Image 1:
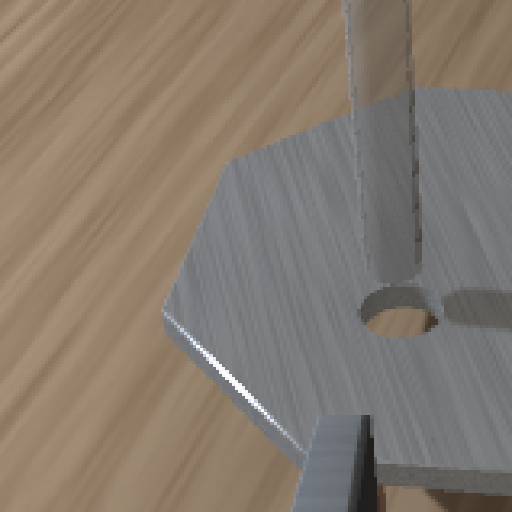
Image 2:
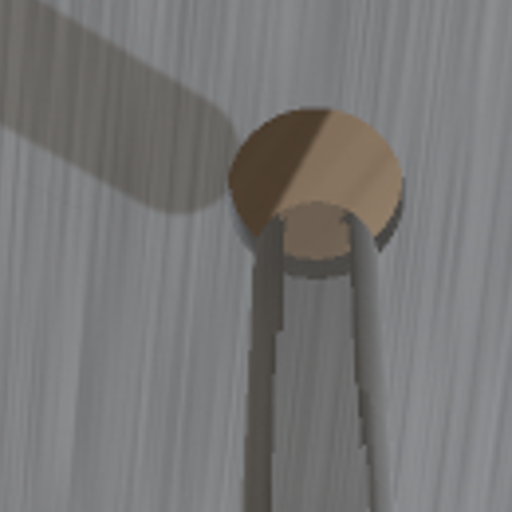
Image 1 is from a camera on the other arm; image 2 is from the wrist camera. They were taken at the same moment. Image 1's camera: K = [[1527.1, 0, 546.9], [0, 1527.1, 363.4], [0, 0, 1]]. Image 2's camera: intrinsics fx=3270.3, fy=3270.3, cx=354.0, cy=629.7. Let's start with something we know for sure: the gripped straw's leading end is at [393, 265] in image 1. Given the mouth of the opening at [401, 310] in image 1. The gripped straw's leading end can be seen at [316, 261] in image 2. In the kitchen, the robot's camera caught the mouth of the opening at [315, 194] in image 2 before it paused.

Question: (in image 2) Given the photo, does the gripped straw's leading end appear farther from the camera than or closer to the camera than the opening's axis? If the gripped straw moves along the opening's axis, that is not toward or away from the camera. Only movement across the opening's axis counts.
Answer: Farther
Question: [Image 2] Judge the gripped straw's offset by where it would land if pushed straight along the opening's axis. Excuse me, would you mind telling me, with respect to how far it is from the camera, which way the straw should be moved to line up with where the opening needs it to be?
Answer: Nearer the camera
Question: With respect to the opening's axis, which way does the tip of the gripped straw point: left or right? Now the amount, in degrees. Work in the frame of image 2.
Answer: 0°
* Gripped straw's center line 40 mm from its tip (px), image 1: [380, 60]
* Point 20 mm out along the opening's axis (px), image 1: [396, 216]
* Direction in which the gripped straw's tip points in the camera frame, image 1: [-0.02, 0.75, 0.67]
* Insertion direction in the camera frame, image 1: [-0.02, 0.75, 0.67]
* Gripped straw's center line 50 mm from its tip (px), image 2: [318, 496]
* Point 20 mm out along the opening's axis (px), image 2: [316, 271]
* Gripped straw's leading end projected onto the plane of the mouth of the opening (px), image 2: [315, 234]
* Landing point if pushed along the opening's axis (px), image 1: [395, 299]
